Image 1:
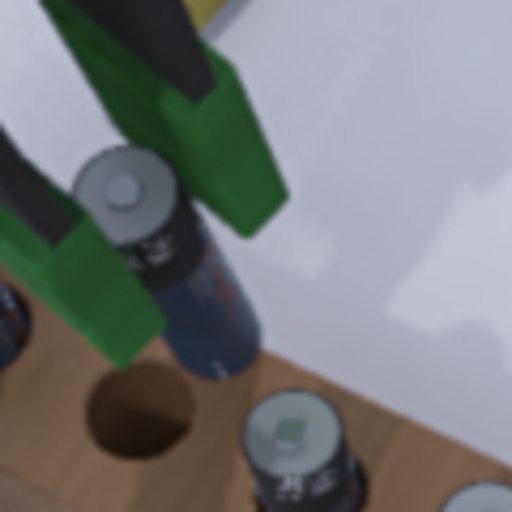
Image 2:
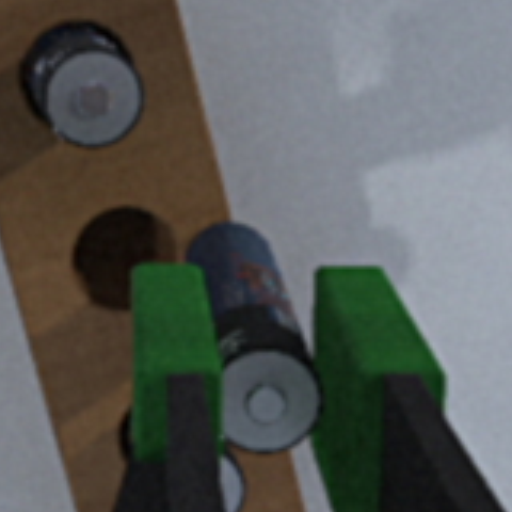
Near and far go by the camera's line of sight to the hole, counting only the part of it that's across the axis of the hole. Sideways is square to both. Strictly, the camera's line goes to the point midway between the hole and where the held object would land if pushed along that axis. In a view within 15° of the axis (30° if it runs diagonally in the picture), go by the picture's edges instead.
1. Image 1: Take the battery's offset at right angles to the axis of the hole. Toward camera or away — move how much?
5.5 mm toward the camera.

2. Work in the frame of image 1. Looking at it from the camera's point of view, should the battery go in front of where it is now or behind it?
front

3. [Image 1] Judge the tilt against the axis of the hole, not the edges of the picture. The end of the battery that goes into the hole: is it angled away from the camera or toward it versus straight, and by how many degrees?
Away from the camera, 6°

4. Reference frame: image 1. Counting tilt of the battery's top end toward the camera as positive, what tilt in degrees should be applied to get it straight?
-6°

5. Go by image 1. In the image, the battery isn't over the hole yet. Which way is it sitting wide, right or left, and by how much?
Right, 15.2 mm

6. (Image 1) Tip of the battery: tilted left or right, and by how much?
Right by 6°

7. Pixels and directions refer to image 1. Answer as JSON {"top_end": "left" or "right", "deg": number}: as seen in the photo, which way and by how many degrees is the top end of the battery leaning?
{"top_end": "left", "deg": 6}
